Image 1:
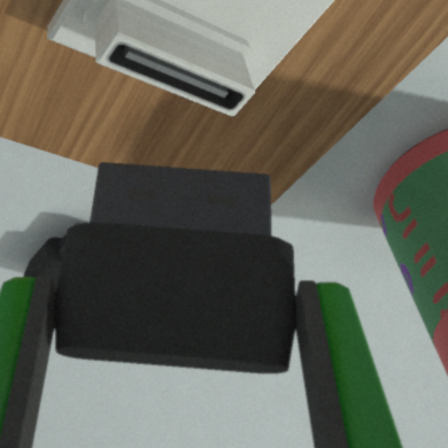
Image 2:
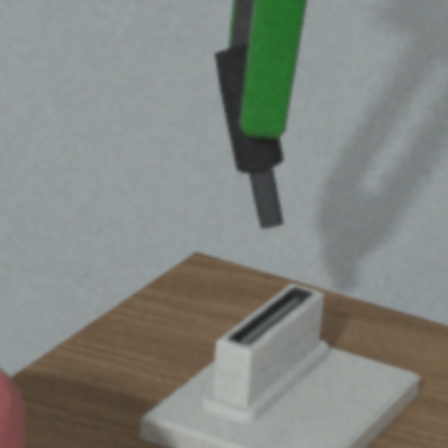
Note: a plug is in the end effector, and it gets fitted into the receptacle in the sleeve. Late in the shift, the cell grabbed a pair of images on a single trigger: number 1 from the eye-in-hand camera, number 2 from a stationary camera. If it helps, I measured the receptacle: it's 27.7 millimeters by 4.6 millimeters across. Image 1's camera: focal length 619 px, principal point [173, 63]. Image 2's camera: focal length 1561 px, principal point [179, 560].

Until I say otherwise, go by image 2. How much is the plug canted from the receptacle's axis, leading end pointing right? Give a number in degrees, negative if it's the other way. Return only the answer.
16.2
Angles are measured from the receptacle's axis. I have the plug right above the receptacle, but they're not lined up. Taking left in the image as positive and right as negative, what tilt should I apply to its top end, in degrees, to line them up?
-16.2°
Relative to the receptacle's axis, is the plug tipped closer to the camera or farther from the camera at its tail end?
farther
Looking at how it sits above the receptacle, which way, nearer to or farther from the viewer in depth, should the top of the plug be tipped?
Toward the viewer
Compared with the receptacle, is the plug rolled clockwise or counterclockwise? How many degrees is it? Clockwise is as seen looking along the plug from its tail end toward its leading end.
31.8 degrees counterclockwise
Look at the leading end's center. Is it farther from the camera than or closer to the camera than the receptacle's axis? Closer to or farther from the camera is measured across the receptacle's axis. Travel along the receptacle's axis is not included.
farther
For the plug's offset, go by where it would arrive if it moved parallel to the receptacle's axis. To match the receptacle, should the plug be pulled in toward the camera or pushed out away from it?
Pulled in
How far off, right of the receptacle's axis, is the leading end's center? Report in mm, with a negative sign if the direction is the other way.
-2.5
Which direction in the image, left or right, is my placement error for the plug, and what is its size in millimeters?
Left, 2.5 mm
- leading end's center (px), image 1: [184, 173]
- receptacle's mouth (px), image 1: [179, 78]
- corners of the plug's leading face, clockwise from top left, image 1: [98, 160], [271, 173], [267, 184], [100, 172]
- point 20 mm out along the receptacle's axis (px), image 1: [194, 160]
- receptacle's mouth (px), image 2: [272, 315]
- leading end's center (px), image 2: [268, 210]
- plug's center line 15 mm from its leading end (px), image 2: [252, 129]
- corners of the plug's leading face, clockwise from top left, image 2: [253, 197], [275, 192], [284, 225], [260, 230]
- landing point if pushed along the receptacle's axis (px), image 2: [259, 311]
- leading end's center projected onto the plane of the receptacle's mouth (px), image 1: [169, 88]
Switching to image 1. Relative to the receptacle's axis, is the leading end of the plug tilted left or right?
right
